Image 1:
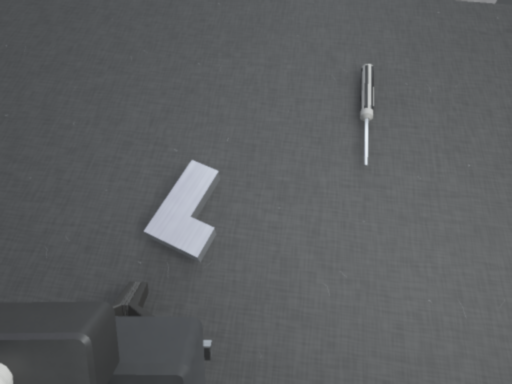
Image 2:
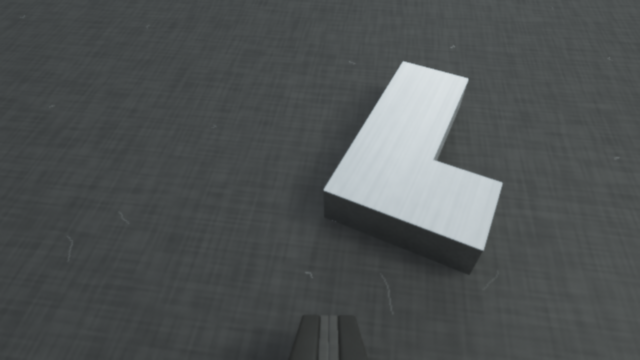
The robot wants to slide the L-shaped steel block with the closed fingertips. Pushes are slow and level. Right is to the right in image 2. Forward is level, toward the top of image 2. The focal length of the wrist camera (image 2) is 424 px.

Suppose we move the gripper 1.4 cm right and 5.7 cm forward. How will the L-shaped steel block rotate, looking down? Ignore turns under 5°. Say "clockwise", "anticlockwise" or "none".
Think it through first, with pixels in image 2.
The push goes from [328, 334] to [365, 173].
In image 2, it goes mostly up.
The center of mass is at [411, 157]. Projected to the push's height, it's at [412, 153].
The push's line passes left of the center of mass.
Pushing up, left of the center of mass, turns it clockwise.
Answer: clockwise

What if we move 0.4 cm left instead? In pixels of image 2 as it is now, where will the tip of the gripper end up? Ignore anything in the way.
[312, 334]

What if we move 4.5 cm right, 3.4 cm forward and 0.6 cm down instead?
[464, 238]
